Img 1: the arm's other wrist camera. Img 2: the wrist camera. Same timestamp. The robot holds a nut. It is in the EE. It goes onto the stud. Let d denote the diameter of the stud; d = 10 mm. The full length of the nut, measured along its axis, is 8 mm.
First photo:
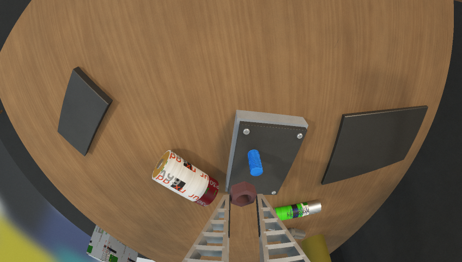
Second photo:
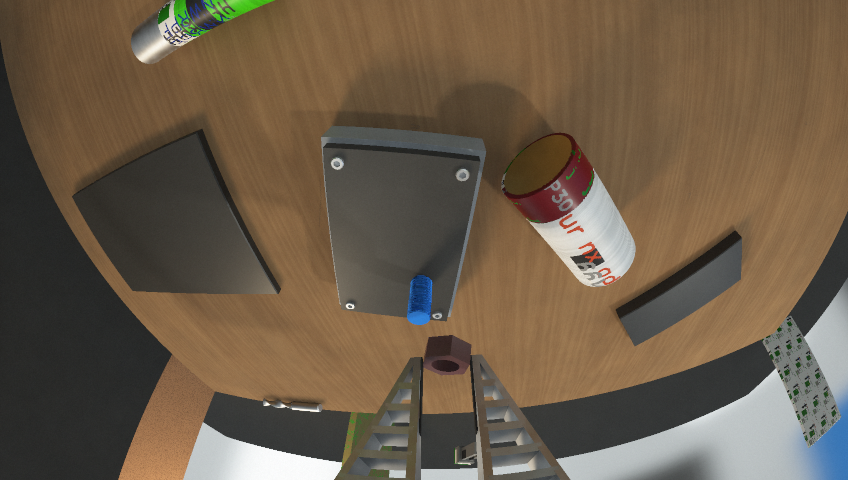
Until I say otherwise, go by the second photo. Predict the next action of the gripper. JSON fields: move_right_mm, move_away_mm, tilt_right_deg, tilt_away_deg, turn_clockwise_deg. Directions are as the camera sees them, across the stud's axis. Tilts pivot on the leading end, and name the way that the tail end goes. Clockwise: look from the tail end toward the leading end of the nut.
{"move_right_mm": -12.1, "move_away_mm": 2.0, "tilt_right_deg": 6, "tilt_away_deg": -4, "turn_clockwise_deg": 0}
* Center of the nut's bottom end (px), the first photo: (241, 189)
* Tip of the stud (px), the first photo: (256, 172)
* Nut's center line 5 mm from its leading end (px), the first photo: (243, 195)
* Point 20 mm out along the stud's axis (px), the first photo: (260, 194)
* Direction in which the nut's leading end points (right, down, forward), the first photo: [-0.13, -0.50, 0.86]
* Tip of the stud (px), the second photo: (418, 318)
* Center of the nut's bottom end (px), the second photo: (448, 346)
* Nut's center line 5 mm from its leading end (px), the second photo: (446, 357)
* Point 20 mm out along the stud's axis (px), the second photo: (415, 360)
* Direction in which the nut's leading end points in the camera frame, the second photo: [0.15, -0.66, 0.74]
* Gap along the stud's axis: 14.3 mm
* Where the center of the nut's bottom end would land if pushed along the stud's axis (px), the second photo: (448, 316)
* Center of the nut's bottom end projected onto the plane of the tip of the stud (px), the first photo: (240, 174)
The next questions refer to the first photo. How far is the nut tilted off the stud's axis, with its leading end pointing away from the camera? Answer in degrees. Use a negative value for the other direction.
3
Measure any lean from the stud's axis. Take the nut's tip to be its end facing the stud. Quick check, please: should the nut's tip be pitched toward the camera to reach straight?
Yes
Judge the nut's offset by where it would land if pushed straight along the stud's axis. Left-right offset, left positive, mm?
12.2 mm
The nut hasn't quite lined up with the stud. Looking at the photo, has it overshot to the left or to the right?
It has overshot to the left.
